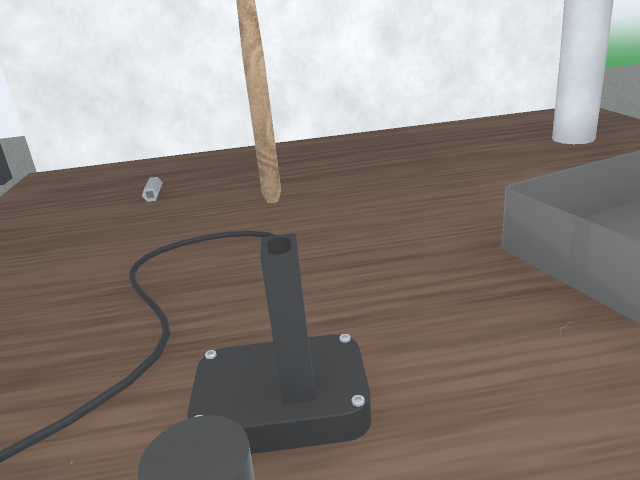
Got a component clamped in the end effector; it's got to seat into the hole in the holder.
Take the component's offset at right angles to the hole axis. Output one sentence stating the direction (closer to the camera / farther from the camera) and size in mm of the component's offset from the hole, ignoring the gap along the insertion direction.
The component is 6 mm farther from the camera.

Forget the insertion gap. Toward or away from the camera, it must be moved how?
Toward the camera
